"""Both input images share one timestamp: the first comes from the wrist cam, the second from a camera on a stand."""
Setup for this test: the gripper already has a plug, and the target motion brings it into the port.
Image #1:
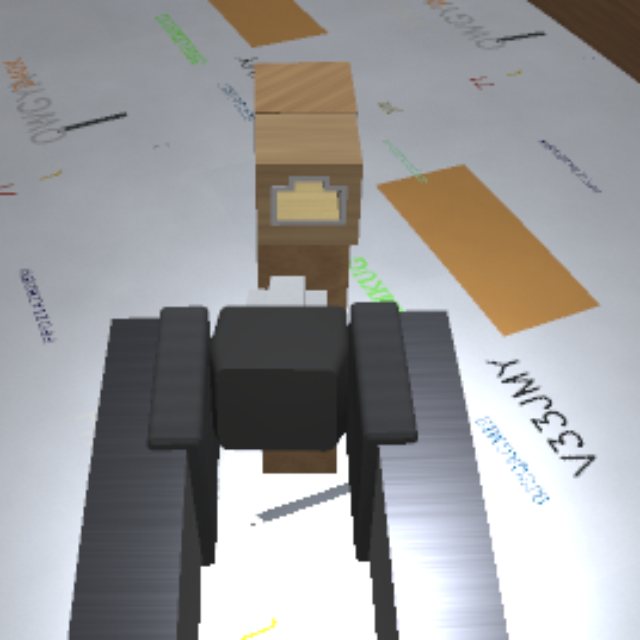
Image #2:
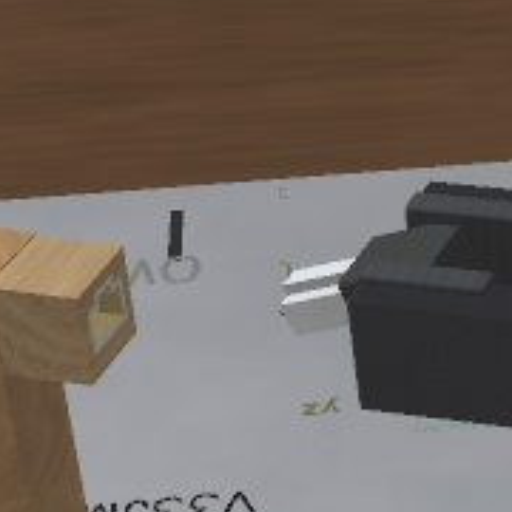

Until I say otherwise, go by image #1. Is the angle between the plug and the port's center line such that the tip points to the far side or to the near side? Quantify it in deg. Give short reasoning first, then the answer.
If it were straight, the plug would be seen about 42° from end-on
It's seen about 21° from end-on
Its back end leans 42 - 21 = 21° to the near side, so its tip points to the far side
=> far side, 21°
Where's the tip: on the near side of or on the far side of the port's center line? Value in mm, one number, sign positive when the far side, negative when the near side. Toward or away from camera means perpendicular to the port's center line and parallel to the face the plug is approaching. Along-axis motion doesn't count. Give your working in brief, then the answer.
Image #1: tip at [288, 309], port at [308, 205]
Image #2: tip at [300, 303], port at [107, 315]
Let g be the gap along the axis, d the offset away from image #1's camera, and s the offset to the right in image #1
s ≈ -4.3 mm
In image #1 it looks 15.4 mm out along the axis: 0.59 g + 0.81 d + 0.02 s = 15.4
In image #2 it looks 33.3 mm out along the axis: 0.9 g + 0.26 d + 0.34 s = 33.3
Solving: g = 41.9 mm, d = -11.4 mm
=> -11.4
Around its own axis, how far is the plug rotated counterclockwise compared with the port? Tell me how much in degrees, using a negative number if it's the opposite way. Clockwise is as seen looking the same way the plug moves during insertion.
1
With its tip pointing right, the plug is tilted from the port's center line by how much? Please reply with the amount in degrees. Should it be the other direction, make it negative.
3
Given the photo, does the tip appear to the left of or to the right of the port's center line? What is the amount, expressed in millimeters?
left, 4.3 mm
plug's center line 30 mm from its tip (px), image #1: [278, 396]
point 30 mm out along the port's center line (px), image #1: [315, 312]
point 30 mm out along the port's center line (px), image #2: [256, 335]
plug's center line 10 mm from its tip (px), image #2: [346, 294]
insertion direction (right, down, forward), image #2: [-0.97, -0.13, 0.21]
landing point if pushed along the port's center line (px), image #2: [87, 277]
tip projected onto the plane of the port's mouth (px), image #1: [283, 156]
